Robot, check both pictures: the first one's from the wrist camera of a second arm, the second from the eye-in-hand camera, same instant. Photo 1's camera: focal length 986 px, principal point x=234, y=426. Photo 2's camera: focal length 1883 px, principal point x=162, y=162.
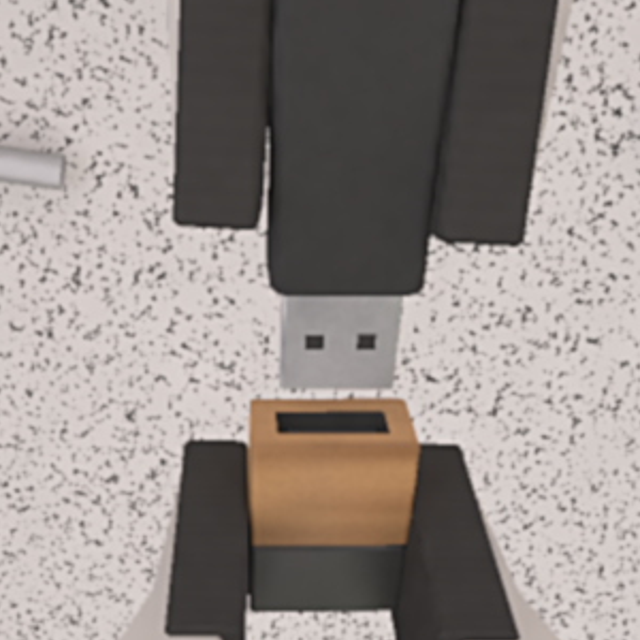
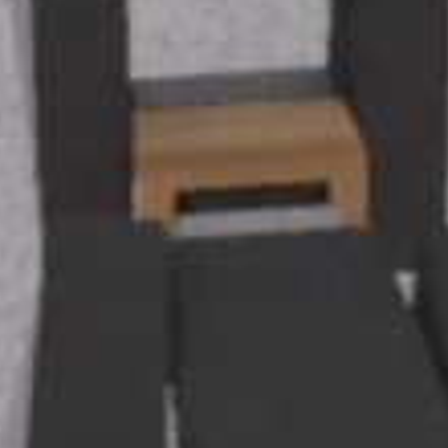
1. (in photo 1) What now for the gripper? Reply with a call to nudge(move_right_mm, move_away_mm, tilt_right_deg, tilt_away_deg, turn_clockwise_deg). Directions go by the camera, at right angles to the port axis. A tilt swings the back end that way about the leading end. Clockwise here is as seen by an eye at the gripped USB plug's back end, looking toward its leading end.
nudge(0.0, -0.1, 0, 0, 0)
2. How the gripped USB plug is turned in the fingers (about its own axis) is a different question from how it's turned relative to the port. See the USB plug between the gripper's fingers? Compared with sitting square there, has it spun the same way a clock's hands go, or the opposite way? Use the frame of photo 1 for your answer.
It has spun the opposite way to a clock's hands, by 5°.
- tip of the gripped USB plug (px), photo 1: x=334, y=380
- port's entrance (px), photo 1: x=331, y=422
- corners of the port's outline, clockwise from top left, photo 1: x=274, y=411, x=384, y=411, x=390, y=434, x=277, y=434
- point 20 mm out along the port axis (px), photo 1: x=343, y=251
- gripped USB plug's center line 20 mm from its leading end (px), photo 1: x=347, y=198
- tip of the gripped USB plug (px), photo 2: x=258, y=238
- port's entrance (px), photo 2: x=252, y=213
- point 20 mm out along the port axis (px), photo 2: x=276, y=312
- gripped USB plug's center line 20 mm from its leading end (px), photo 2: x=284, y=346
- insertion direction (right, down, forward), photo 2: [-0.04, -0.31, 0.95]
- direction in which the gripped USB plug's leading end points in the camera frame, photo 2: [-0.04, -0.31, 0.95]
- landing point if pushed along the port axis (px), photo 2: x=252, y=214
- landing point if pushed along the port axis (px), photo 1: x=331, y=422
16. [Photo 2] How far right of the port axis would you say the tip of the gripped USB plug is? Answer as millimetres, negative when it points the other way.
0.0
